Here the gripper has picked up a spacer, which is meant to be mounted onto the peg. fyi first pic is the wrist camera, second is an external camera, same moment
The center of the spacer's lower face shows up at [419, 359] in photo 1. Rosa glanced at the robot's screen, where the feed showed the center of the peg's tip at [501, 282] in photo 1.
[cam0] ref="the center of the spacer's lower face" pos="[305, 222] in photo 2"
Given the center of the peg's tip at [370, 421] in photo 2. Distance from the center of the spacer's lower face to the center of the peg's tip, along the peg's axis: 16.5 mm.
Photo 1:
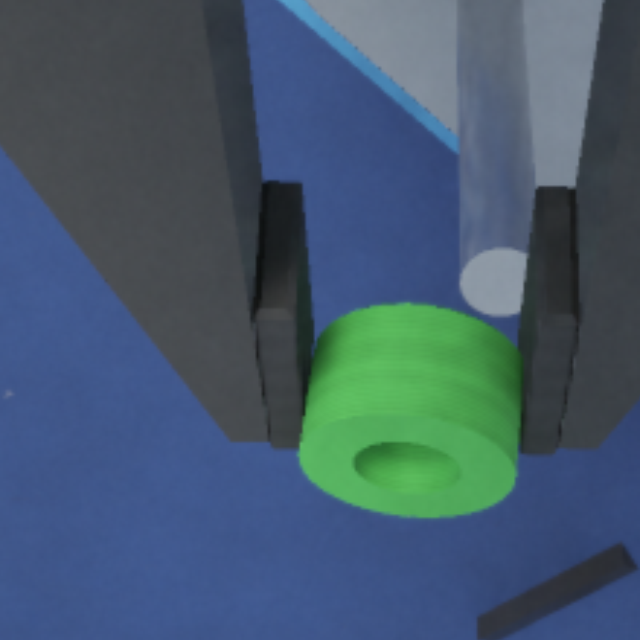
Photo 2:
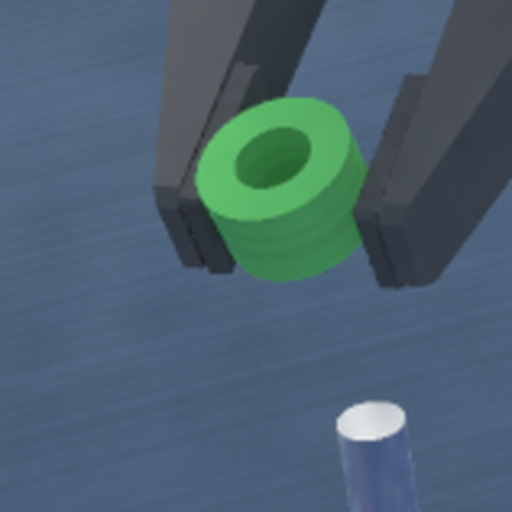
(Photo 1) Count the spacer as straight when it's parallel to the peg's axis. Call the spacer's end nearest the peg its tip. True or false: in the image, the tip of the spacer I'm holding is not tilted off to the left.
True
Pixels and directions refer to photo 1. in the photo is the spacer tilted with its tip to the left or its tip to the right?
right
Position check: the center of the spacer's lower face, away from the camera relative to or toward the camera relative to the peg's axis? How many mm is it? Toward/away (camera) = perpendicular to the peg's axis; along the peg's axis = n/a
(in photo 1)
toward, 5.9 mm
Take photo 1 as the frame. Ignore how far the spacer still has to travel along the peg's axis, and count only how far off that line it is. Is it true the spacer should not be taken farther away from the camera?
No
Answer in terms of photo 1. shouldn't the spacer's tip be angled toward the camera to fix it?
no
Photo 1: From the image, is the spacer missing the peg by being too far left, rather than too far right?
Yes
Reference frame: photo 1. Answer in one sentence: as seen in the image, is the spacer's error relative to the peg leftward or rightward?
Its error is leftward.
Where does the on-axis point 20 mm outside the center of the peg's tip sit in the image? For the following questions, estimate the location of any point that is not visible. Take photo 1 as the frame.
[509, 460]
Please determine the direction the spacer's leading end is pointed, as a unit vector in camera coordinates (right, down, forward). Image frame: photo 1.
[0.10, -0.90, 0.42]
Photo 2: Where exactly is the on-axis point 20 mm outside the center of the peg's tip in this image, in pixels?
[340, 222]
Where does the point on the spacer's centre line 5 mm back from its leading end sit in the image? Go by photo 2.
[285, 183]
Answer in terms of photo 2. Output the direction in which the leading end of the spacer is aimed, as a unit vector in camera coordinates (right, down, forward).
[0.29, 0.53, 0.80]
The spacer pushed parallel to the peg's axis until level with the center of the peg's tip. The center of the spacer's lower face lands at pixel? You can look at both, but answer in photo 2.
[330, 381]
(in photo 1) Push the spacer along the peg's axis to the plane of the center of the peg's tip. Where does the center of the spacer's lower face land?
[421, 218]
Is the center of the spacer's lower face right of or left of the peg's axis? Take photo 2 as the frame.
left
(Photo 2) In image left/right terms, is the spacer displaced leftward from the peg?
Yes
